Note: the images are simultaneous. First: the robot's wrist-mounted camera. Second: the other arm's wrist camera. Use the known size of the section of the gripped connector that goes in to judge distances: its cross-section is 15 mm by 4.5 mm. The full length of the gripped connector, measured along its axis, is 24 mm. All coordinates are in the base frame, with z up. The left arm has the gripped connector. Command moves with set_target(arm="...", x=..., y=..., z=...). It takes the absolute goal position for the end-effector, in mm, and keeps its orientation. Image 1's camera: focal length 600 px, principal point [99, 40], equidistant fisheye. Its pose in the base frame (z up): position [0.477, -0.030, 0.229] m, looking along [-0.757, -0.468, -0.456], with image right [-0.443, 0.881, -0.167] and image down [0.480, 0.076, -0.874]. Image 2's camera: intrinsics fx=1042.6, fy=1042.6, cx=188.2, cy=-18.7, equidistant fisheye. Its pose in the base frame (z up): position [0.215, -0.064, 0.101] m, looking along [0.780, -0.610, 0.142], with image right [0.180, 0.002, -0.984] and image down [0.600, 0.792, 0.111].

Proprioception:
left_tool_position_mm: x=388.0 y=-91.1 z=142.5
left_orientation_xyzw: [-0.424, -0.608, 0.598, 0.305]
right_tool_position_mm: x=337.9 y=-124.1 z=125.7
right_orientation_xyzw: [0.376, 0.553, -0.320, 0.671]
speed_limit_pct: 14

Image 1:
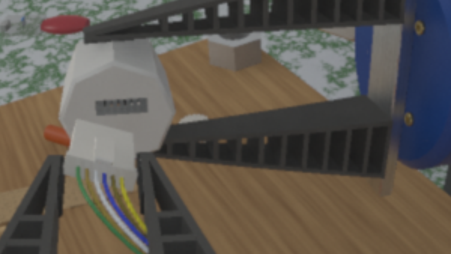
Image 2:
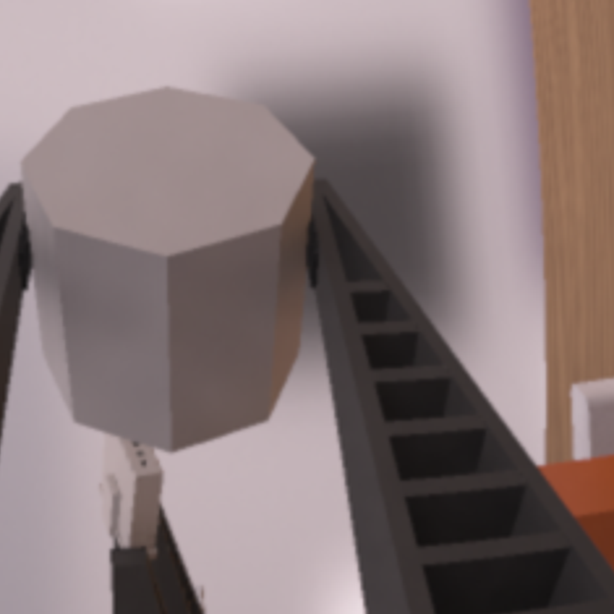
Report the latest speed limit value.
14%
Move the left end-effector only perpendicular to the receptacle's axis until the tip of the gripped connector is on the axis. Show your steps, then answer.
Now at x=388.0 y=-91.1 z=142.5
Move by x=-2.0 y=4.8 z=-3.2
x: 388.0 - 2.0 = 386.0
y: -91.1 + 4.8 = -86.3
z: 142.5 - 3.2 = 139.3
=> set_target(arm="left", x=386.0, y=-86.3, z=139.3)
